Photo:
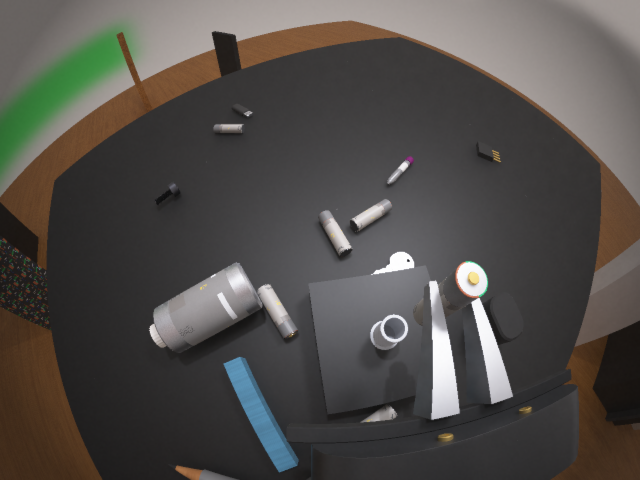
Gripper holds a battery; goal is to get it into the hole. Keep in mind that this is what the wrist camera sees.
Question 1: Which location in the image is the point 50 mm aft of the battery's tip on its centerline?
(472,278)

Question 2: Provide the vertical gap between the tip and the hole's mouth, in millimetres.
45.0 mm

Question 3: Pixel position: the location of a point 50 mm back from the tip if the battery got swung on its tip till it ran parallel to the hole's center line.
(474,276)

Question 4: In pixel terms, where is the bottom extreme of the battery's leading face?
(426,326)

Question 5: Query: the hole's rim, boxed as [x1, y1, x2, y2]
[383, 317, 405, 339]

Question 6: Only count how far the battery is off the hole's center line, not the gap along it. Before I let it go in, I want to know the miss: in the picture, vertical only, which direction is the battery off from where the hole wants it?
Down

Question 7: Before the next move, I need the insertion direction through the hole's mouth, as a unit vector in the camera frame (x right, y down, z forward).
[0.00, 0.51, 0.86]

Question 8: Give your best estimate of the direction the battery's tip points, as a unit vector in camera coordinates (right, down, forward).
[0.02, 0.50, 0.87]

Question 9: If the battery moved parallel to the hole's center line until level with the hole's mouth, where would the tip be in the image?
(400,330)

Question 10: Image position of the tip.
(425,313)

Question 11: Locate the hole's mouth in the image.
(394,328)

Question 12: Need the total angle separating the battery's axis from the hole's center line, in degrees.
1 degree
